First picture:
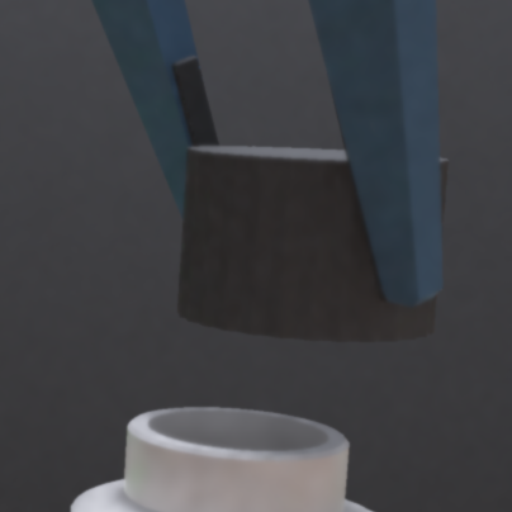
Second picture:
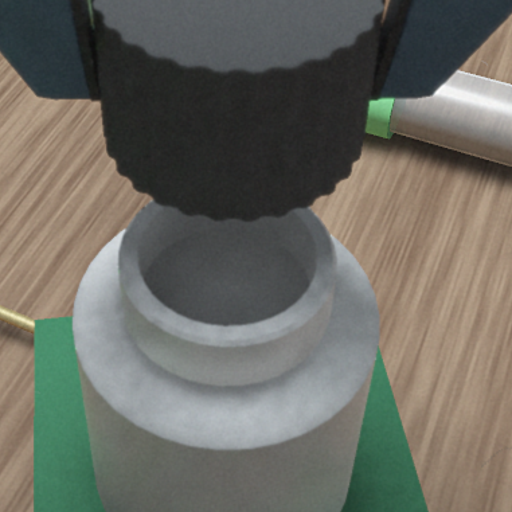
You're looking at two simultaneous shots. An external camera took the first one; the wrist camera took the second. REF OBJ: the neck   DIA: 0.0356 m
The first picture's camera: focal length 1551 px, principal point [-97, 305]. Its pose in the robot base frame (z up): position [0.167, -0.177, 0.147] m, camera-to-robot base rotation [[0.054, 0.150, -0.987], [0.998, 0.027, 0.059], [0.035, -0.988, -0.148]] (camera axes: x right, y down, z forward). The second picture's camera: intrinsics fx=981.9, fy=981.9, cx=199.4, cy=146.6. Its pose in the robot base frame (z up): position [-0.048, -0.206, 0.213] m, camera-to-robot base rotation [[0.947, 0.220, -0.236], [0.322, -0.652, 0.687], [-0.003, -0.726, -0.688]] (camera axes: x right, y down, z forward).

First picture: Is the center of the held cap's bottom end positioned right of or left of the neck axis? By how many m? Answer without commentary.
0.0093 m right

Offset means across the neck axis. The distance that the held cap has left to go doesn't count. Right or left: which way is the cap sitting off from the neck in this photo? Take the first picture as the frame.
right

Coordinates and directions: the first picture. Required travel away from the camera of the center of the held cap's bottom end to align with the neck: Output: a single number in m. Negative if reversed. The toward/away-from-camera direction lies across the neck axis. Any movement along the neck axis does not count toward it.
-0.0056
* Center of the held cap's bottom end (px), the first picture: [303, 320]
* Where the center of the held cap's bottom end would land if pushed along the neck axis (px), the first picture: [295, 427]
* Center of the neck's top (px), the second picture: [227, 252]
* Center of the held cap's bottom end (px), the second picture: [233, 125]
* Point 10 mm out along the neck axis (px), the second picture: [228, 210]
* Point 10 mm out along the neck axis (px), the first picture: [241, 369]
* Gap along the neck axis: 0.0180 m
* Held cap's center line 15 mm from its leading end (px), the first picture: [309, 229]
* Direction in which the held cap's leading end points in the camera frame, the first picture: [-0.04, 0.99, 0.15]
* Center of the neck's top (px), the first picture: [237, 429]
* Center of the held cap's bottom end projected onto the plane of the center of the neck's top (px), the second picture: [231, 204]
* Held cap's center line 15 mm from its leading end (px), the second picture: [235, 50]

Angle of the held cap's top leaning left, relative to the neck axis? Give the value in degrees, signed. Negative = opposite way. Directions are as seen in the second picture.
0
